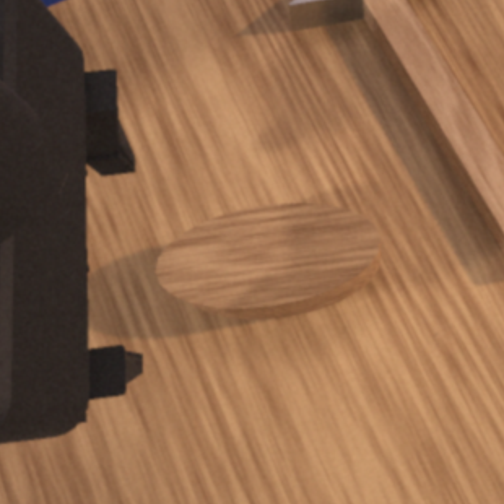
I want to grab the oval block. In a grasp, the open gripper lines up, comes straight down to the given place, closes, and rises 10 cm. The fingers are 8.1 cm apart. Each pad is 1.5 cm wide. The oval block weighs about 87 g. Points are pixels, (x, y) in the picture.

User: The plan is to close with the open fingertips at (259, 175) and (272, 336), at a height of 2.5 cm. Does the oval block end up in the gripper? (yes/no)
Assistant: yes
